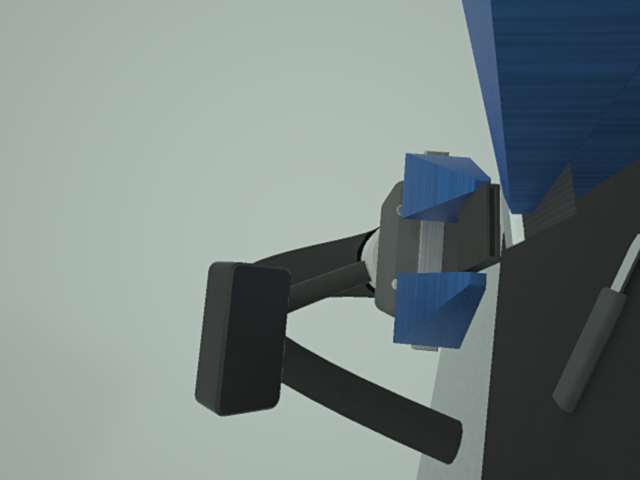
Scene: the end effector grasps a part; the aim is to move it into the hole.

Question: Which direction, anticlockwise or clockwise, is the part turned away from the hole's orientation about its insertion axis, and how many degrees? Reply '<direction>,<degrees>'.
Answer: anticlockwise,5
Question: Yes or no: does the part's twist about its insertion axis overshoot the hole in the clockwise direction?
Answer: No
